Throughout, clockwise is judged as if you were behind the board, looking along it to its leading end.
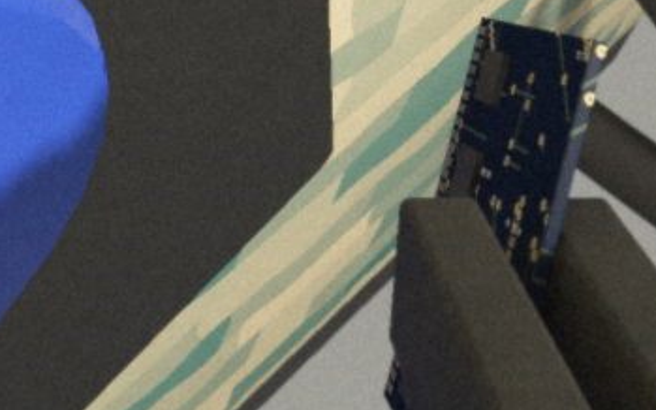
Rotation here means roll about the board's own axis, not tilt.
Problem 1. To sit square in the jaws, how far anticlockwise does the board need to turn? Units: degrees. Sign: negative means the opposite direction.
+16.2

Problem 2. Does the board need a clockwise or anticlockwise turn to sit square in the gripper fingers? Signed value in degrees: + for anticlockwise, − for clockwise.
+16.2
